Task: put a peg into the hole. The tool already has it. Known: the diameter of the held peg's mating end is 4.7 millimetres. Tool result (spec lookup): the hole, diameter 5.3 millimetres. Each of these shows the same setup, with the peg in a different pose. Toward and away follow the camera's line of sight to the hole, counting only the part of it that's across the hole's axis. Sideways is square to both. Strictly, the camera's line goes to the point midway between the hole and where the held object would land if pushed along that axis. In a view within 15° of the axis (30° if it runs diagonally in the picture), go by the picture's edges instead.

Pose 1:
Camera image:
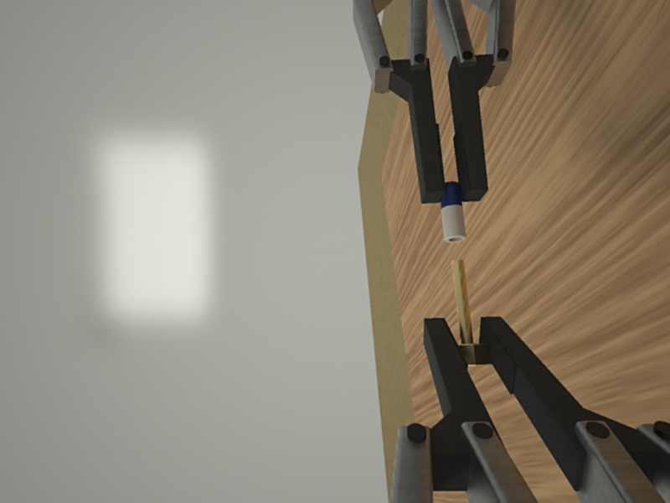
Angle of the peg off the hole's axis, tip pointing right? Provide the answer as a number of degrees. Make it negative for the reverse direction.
0.0
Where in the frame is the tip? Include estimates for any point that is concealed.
[457, 261]
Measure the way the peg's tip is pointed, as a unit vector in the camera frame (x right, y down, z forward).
[-0.02, -0.96, 0.28]
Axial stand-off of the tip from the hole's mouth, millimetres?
9.0 mm

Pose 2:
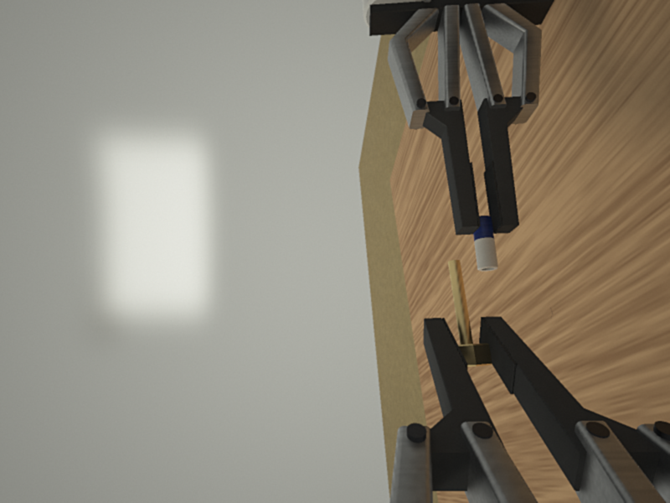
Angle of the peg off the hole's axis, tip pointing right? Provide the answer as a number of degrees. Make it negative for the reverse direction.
-2.4
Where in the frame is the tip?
[453, 261]
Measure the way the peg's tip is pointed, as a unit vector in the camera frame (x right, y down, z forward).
[-0.06, -0.96, 0.28]
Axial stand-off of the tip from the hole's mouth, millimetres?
0.5 mm

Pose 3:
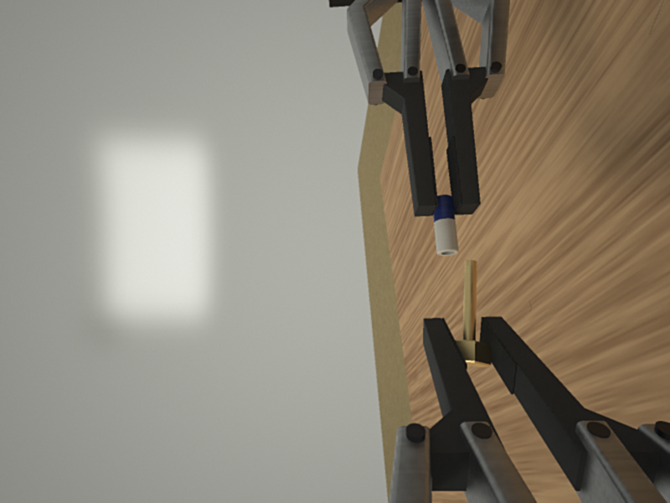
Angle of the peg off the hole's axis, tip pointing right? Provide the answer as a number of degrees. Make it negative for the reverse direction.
7.7
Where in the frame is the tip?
[470, 261]
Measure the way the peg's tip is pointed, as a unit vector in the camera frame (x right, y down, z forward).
[0.15, -0.93, 0.34]
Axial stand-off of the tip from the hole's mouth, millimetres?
3.8 mm

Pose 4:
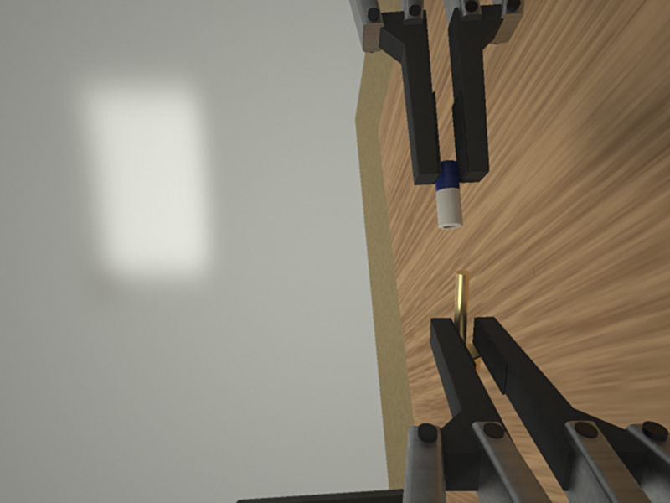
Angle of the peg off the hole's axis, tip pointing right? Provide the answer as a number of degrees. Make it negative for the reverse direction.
6.2
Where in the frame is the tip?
[462, 272]
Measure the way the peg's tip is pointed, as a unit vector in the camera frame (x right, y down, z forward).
[-0.07, -0.94, -0.32]
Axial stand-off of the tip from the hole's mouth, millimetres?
16.9 mm

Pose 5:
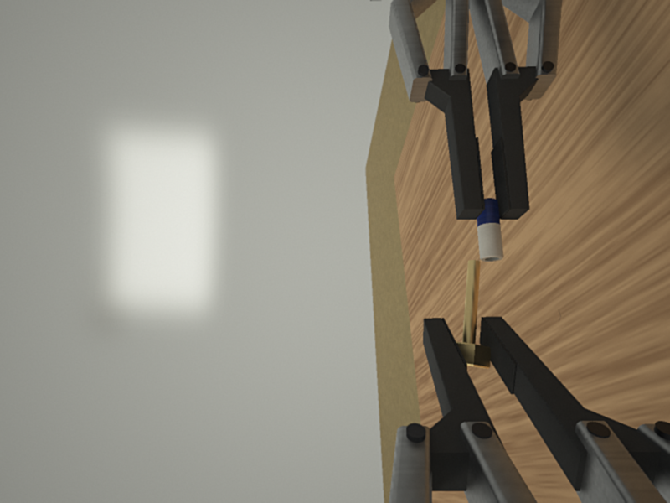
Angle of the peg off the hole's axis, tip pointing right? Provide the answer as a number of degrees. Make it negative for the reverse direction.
7.8
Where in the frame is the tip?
[474, 261]
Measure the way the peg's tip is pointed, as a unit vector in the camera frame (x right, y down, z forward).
[0.16, -0.95, 0.26]
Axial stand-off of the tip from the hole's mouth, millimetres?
0.5 mm

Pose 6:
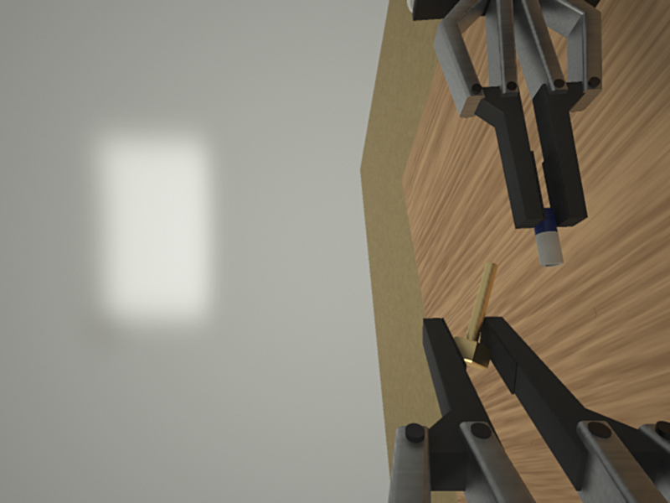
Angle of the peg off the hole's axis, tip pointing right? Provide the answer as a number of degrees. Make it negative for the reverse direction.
19.2
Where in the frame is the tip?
[491, 264]
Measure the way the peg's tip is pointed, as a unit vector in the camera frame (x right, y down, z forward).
[0.36, -0.90, 0.26]
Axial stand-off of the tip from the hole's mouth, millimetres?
1.0 mm

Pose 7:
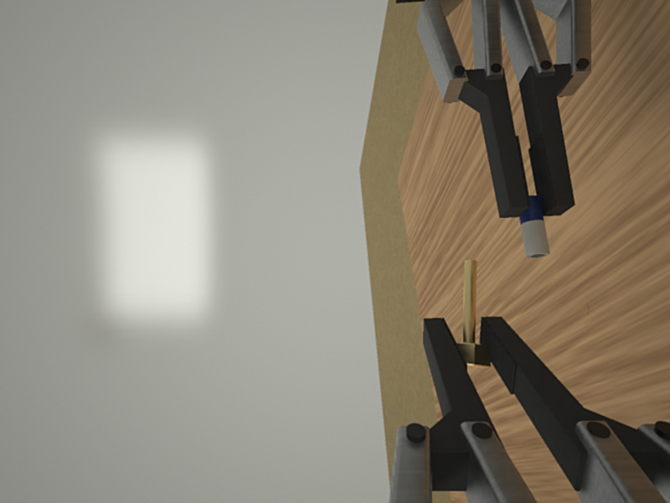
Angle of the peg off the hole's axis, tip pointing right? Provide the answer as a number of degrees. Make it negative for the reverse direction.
7.7
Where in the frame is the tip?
[470, 261]
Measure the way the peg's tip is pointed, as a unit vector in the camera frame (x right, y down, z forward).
[0.13, -0.95, 0.27]
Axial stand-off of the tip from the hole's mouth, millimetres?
1.2 mm

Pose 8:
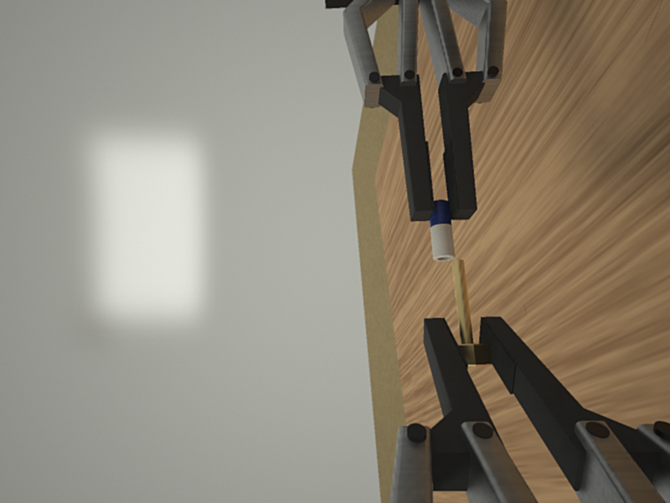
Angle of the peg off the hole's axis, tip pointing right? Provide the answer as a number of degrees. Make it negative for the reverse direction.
0.0
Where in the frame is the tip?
[457, 261]
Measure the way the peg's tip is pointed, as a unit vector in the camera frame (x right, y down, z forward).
[-0.02, -0.96, 0.28]
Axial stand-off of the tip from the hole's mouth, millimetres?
1.3 mm
